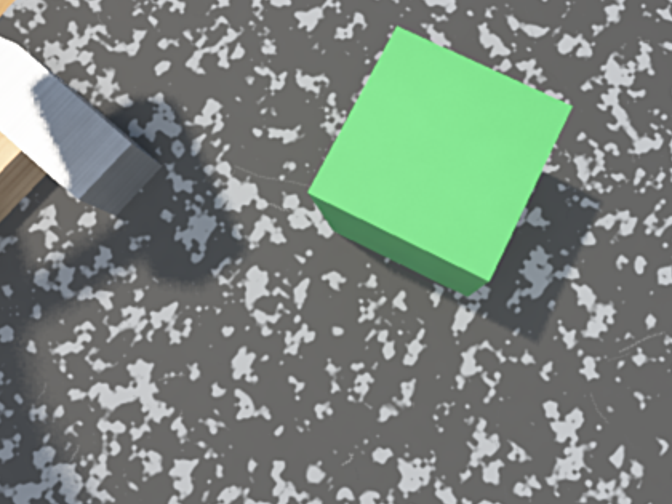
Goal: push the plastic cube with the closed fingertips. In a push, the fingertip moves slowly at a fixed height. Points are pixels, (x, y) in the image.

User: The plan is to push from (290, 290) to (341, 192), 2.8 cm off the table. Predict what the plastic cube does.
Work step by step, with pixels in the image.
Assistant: In the image, it goes mostly up.
The center of mass is at (436, 176).
The push's line passes left of the center of mass.
Pushing up, left of the center of mass, turns it clockwise.
Answer: It slides, and turns clockwise by about 15° (seen from above).
